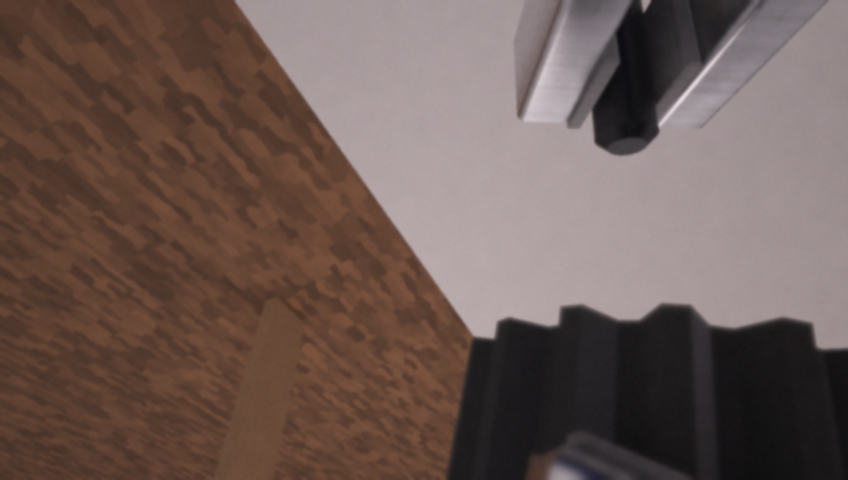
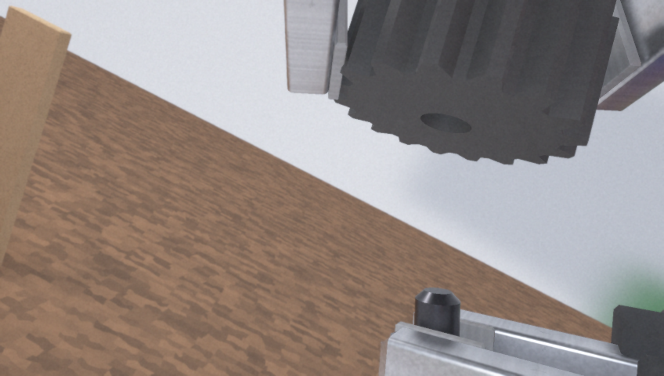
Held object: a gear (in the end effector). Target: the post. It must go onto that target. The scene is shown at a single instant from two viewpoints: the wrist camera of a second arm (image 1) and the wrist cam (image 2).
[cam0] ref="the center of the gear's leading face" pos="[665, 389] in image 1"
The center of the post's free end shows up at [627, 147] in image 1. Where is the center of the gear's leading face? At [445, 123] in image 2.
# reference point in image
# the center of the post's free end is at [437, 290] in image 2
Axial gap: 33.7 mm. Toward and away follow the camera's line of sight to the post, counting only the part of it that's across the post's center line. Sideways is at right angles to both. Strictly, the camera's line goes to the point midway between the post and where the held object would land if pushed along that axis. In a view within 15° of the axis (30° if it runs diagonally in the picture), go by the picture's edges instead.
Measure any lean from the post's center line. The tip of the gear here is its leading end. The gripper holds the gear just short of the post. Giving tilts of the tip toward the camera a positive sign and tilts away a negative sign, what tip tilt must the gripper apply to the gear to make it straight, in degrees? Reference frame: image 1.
+15°
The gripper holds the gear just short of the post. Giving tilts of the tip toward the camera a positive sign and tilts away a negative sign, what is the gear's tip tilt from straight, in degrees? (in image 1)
-15°
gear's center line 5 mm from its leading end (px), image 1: [666, 431]
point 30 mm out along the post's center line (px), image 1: [650, 358]
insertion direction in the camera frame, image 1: [0.03, -0.95, 0.31]
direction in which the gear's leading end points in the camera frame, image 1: [0.23, -0.84, 0.48]
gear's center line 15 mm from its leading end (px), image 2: [465, 55]
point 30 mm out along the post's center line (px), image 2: [442, 142]
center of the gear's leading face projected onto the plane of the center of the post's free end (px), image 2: [440, 292]
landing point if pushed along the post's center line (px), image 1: [637, 144]
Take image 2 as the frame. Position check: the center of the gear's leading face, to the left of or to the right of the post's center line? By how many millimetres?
0.5 mm right
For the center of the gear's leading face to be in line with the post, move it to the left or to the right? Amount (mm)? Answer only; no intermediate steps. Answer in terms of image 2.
0.5 mm left
